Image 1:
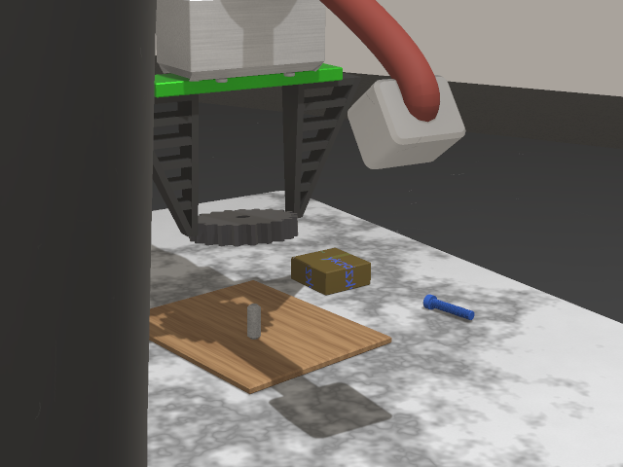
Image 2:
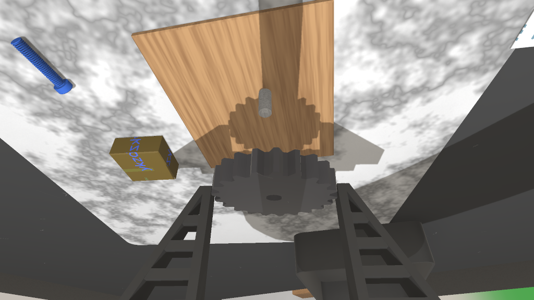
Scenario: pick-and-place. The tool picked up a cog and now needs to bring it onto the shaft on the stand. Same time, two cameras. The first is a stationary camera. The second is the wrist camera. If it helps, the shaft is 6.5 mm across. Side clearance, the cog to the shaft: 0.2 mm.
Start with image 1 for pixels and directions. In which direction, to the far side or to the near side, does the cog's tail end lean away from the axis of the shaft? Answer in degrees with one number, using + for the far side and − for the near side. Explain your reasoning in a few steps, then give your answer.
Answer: If it were straight, the cog would be seen about 73° from end-on
It's seen about 80° from end-on
Its tail end leans 80 - 73 = 7° to the far side, so its leading end points to the near side
So: +7
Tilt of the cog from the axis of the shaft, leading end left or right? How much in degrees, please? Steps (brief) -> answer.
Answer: Leading end at (243, 236)
10 mm back along its center line: (242, 215)
If it were straight, that would be at (243, 215)
The difference has a component of 0.8 px left
At about 2.17 px/mm, that's 0.8 / 2.17 = 0.4 mm
Its tail end leans asin(0.4 / 10) = 2° that way, so its leading end points right
So: 2° right
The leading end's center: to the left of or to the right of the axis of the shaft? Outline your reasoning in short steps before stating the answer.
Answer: Leading end at (243, 236), shaft at (253, 304)
Gap along the axis ≈ 34.0 mm
Pushed straight on, it lands at (244, 304)
Its miss has a component of 9.3 px left
Scale that way ≈ 2.11 px/mm
Offset = 9.3 / 2.11 = 4.4 mm
So: Left
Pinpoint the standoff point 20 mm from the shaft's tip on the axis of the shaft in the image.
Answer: (253, 264)
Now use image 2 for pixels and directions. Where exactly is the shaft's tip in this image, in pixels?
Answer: (265, 115)
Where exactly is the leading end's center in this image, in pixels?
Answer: (274, 177)
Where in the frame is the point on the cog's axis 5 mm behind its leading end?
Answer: (274, 188)
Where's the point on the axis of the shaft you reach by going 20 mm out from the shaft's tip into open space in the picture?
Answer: (265, 147)
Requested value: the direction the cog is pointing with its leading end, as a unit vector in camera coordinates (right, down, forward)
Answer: [0.02, -0.87, 0.49]
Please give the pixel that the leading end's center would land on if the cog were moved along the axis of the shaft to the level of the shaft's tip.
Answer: (272, 118)
